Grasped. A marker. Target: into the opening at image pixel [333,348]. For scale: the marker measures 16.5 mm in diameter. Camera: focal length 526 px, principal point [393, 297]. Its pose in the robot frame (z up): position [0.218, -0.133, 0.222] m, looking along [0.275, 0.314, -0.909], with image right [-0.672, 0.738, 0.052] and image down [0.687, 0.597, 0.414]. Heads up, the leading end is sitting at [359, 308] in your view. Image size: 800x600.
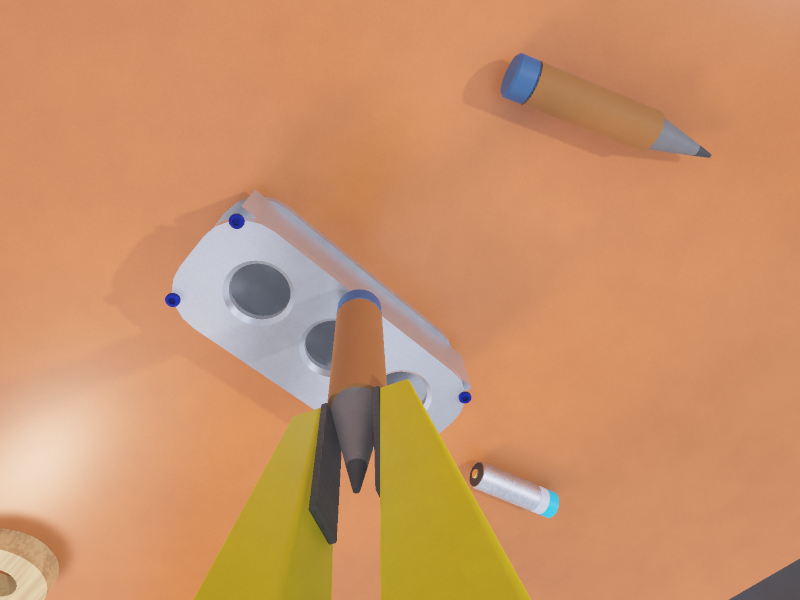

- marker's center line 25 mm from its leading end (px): [358, 341]
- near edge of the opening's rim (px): [334, 322]
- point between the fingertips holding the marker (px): [357, 410]
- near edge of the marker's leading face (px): [360, 290]
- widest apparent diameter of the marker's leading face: 39 px
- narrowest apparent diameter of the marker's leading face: 35 px
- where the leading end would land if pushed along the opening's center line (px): [359, 300]
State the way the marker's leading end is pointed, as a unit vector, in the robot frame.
[0.00, 0.00, -1.00]
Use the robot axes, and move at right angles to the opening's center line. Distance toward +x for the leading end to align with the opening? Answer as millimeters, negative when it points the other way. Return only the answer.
+22.9
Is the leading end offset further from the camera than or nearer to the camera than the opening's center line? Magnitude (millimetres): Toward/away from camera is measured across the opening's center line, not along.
21.9 mm nearer
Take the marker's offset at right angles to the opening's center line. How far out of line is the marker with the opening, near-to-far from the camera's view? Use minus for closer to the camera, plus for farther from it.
-21.9 mm
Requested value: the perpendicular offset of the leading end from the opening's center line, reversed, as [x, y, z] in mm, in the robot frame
[22.9, 5.9, 0.0]
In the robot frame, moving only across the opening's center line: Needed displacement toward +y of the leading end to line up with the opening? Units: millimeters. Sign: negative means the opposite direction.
+5.9
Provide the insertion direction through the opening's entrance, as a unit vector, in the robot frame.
[0.00, 0.00, -1.00]
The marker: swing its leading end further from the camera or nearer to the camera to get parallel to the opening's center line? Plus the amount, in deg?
0°
